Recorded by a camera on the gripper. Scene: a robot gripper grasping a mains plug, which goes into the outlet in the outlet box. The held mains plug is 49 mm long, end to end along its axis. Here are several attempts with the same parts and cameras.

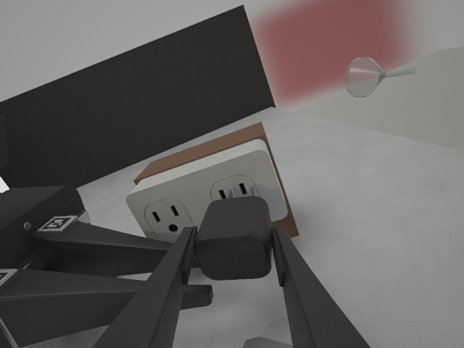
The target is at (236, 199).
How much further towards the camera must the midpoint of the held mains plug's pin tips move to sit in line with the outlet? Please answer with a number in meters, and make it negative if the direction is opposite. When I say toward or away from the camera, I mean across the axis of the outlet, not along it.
-0.002
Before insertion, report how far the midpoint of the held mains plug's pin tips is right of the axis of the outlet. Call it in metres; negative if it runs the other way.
0.004
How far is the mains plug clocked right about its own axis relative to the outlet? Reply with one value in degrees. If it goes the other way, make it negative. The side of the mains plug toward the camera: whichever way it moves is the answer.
9.0
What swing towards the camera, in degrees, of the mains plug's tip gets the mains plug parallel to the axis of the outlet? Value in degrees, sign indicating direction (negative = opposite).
-3.9
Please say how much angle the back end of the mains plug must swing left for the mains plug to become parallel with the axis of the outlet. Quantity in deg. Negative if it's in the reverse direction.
-5.3
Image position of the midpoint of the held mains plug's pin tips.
(243, 199)

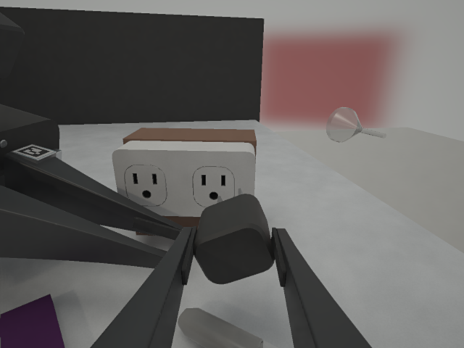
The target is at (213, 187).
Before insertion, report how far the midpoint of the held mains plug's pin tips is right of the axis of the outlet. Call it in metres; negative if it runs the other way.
0.014
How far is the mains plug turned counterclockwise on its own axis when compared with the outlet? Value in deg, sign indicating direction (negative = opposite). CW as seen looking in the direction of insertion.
23.3
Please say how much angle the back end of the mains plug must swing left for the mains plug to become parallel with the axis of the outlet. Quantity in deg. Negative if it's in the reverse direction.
1.1
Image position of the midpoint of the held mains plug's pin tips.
(234, 203)

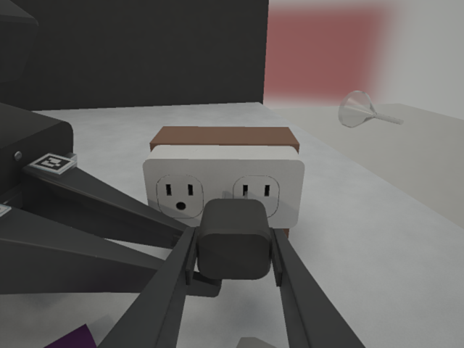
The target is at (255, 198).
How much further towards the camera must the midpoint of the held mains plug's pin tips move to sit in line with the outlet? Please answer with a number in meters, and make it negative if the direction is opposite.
0.001
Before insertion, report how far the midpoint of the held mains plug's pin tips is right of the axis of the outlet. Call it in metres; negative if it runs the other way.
-0.013
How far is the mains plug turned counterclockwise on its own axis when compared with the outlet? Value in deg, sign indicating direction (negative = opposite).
0.0
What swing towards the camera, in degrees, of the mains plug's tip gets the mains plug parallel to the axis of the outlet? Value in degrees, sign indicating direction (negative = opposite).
4.7
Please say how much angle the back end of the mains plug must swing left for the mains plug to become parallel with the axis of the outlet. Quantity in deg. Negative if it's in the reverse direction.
-0.5
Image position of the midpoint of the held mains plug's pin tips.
(234, 203)

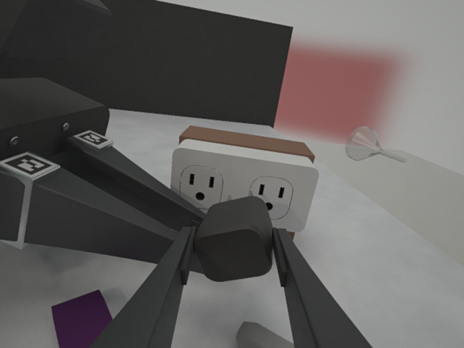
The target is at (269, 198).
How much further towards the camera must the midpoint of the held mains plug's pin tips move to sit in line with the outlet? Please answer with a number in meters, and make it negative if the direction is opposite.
-0.004
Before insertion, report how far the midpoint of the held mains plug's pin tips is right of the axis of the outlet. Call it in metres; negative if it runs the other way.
-0.016
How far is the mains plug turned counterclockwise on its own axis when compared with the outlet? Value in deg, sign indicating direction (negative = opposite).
25.5
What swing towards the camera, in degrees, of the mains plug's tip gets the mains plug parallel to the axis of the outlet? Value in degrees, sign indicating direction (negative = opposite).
1.6
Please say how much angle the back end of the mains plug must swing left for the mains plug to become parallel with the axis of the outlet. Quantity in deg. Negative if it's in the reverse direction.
-5.5
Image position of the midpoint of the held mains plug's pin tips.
(243, 205)

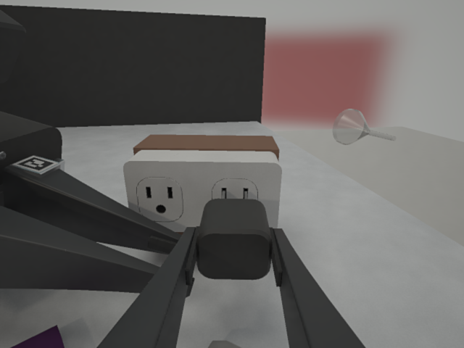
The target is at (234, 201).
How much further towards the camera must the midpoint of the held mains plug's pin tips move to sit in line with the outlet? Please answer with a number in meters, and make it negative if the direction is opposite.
0.000
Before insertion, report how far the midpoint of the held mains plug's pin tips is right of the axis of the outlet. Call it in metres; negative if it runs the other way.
0.000
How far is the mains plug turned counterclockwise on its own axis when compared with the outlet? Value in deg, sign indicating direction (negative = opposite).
0.0
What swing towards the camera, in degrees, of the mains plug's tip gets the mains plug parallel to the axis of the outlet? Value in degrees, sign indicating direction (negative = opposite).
0.0
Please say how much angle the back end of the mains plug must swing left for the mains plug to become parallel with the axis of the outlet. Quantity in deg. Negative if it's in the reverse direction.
0.0
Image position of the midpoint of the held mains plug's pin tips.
(234, 203)

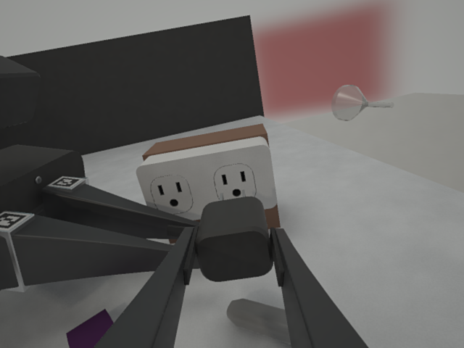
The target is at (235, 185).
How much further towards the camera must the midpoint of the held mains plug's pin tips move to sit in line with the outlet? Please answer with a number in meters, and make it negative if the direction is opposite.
0.000
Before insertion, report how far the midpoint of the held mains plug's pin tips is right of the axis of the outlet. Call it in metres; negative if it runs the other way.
0.000
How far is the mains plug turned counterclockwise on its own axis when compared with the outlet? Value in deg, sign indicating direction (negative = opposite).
0.0
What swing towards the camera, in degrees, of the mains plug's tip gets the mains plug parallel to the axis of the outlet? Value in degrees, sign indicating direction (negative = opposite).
0.0
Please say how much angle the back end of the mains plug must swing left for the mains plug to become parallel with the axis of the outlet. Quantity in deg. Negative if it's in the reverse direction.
0.0
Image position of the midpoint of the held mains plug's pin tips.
(234, 203)
